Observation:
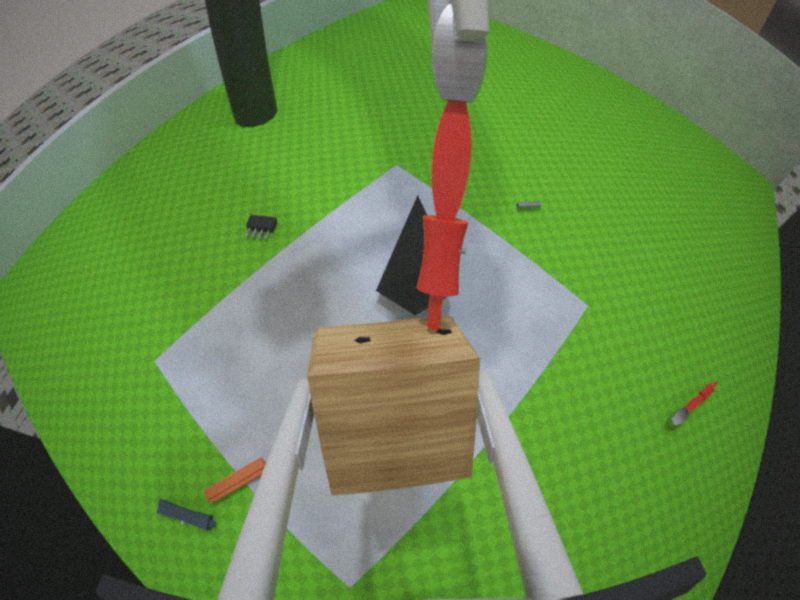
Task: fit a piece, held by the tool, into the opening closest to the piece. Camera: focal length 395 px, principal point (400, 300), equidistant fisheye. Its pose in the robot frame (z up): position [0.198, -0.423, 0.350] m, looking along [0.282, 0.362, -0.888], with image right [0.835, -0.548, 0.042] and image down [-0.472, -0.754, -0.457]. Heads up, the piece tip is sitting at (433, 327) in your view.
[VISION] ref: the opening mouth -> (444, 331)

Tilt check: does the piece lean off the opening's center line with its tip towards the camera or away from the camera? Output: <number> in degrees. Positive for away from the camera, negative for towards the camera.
5
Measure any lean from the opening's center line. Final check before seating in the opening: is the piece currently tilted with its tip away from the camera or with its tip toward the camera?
It is tilted with its tip 5° away from the camera.
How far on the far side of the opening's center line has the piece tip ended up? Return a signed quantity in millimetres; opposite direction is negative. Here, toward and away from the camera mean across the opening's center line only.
-1
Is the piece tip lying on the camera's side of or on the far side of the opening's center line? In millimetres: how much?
Camera's side, 1 mm
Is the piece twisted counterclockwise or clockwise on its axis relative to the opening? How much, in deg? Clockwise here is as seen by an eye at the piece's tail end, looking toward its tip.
Unclear from this view: probably between 34 deg clockwise and 0 deg. A closer look or another angle would help.
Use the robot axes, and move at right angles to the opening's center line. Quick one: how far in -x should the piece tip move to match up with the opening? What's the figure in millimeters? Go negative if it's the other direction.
-3
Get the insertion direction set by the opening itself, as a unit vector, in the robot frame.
[-0.31, -0.61, -0.73]
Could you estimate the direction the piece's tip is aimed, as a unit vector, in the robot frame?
[-0.36, -0.49, -0.79]
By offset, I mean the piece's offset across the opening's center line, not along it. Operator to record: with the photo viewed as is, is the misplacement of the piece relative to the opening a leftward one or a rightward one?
Leftward
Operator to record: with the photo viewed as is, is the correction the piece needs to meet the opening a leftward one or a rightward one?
Rightward
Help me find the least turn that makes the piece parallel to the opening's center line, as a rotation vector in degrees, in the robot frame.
[-7, -1, 4]
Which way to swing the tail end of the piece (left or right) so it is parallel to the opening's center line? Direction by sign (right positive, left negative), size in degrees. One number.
-7
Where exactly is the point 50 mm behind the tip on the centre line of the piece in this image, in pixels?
(451, 165)
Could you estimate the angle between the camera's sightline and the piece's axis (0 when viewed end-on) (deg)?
61 deg
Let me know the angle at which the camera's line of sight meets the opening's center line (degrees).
65 deg
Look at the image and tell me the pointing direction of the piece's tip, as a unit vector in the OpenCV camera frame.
[-0.07, 0.90, 0.42]
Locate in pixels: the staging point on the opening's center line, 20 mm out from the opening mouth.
(443, 270)
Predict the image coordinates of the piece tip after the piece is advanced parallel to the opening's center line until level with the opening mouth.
(433, 333)
